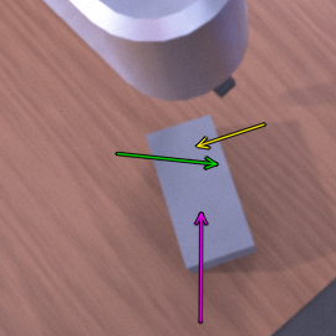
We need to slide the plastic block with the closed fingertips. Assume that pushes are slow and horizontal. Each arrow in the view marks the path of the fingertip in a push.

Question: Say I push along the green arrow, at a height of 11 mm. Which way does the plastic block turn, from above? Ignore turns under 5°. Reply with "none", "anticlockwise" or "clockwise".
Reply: clockwise
